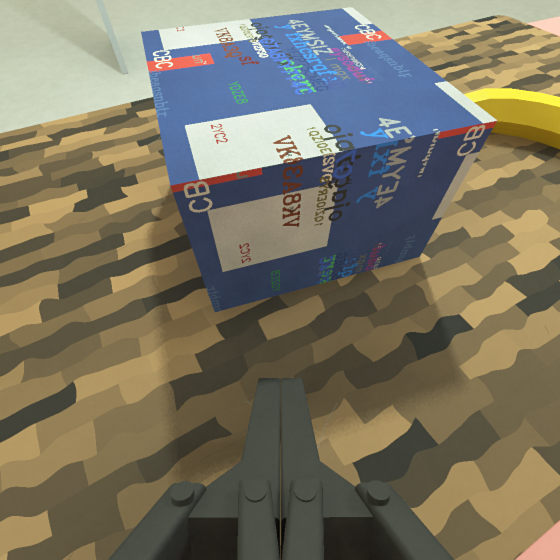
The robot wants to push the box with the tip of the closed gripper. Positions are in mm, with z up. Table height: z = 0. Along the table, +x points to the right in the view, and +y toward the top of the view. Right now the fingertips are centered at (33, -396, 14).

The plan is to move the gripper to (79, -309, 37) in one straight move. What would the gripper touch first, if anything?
The box
